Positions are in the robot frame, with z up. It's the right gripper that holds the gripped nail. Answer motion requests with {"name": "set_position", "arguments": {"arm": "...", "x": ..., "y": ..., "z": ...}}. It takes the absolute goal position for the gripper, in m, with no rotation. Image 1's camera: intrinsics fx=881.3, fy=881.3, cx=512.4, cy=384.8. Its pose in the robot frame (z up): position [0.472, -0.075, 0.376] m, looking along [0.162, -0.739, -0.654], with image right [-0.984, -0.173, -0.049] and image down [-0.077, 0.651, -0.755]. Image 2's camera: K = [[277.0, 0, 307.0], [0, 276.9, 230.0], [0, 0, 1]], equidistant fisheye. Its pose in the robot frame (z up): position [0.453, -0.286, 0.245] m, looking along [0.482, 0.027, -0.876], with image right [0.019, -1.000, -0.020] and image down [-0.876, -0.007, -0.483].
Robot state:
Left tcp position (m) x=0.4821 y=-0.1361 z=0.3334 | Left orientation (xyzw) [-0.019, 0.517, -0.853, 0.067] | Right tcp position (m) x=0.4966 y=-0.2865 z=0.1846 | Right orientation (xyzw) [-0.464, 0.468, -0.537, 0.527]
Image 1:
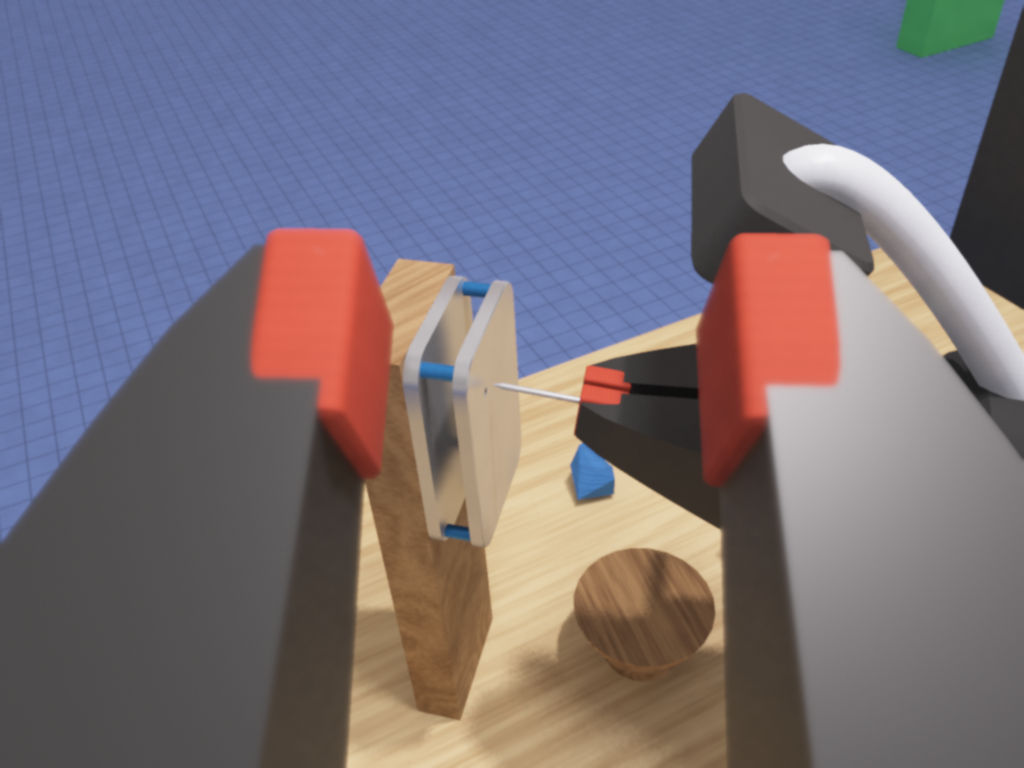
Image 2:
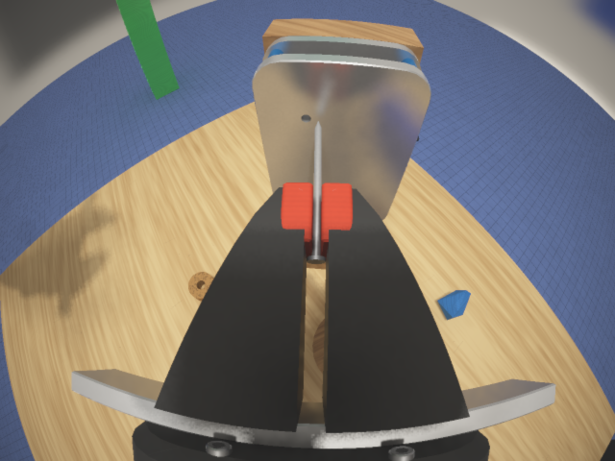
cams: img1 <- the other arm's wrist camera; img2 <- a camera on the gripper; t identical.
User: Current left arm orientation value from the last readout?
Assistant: [-0.019, 0.517, -0.853, 0.067]
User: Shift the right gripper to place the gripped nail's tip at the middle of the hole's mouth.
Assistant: {"name": "set_position", "arguments": {"arm": "right", "x": 0.4984, "y": -0.2825, "z": 0.1845}}
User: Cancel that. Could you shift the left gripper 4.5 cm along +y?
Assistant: {"name": "set_position", "arguments": {"arm": "left", "x": 0.4821, "y": -0.0911, "z": 0.3334}}
